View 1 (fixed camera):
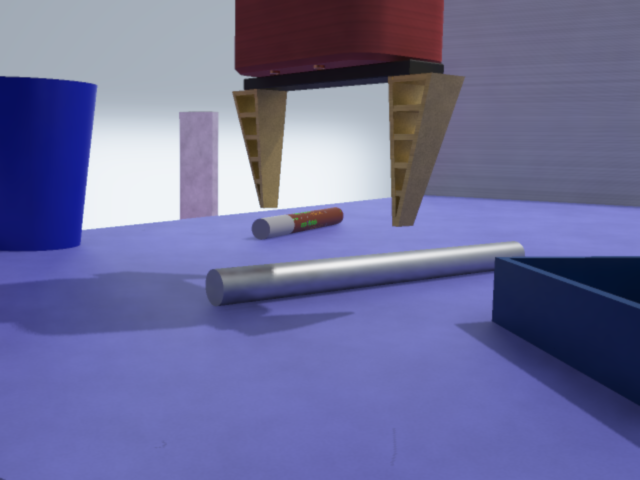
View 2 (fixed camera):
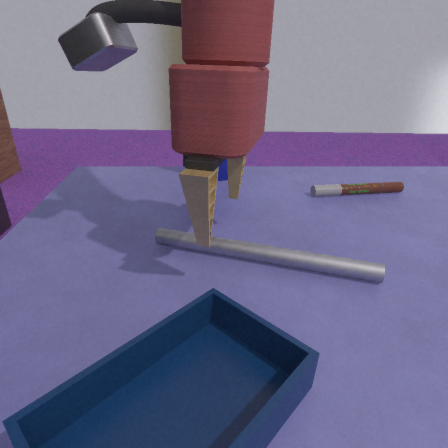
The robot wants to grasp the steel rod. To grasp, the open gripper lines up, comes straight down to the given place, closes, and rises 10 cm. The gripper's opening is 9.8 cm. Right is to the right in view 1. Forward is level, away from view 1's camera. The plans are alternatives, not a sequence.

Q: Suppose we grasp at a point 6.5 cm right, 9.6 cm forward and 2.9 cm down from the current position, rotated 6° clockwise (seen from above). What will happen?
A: It swings in the fingers, since they grip too far from its center of mass.

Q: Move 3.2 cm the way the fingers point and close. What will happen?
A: It's held firmly, and lifts cleanly.

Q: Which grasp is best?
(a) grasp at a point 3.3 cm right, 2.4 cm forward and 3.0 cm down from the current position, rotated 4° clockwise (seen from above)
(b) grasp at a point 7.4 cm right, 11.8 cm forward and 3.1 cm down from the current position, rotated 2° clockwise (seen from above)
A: (a)
